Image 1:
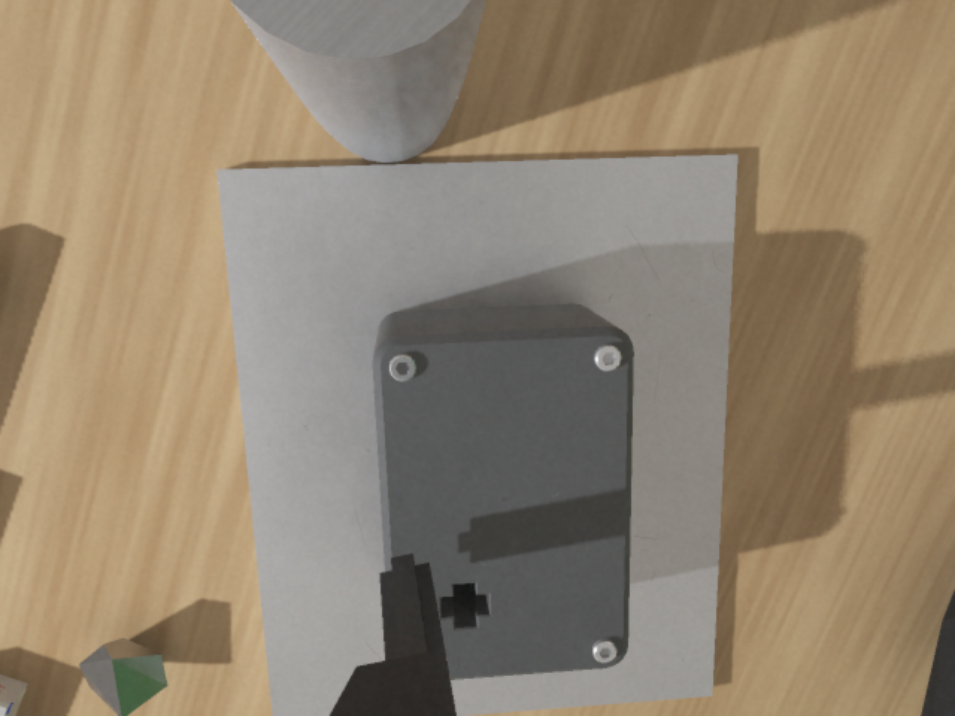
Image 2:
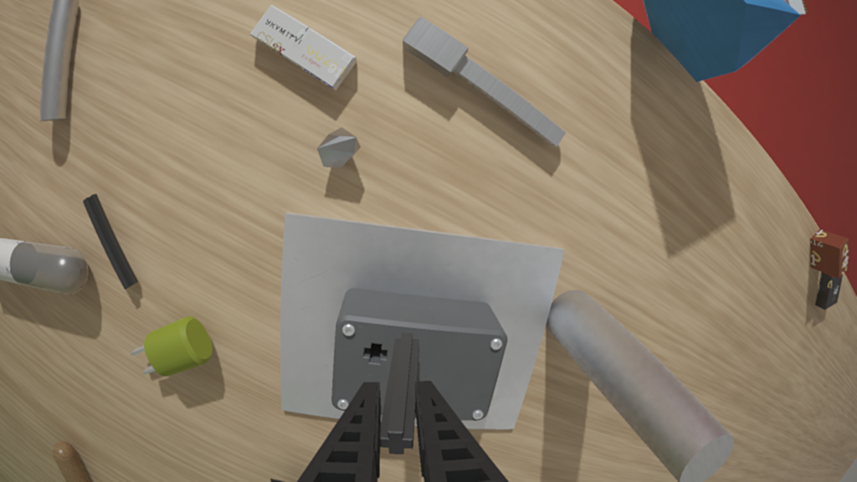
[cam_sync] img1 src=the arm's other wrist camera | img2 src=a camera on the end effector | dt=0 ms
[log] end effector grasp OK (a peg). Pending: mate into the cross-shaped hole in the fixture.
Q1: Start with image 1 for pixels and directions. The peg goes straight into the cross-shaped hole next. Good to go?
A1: No. Swing the peg's back end 3 deg left and 5 deg towards the camera, pivoting on its tip. Twist it 8 deg clockwise, as seen from its back end. Shift the peg 10.6 mm right and 11.8 mm away from the camera. Then guide it straight in.
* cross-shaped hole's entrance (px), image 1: (465, 606)
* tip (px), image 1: (406, 575)
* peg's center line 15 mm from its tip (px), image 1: (412, 625)
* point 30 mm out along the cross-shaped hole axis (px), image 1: (479, 701)
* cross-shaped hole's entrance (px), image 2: (375, 353)
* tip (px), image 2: (407, 342)
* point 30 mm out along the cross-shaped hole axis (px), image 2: (372, 397)
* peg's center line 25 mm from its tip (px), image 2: (402, 381)
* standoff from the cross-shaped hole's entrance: 7.9 mm
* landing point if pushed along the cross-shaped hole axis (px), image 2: (406, 333)
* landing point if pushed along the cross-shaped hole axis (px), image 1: (406, 556)
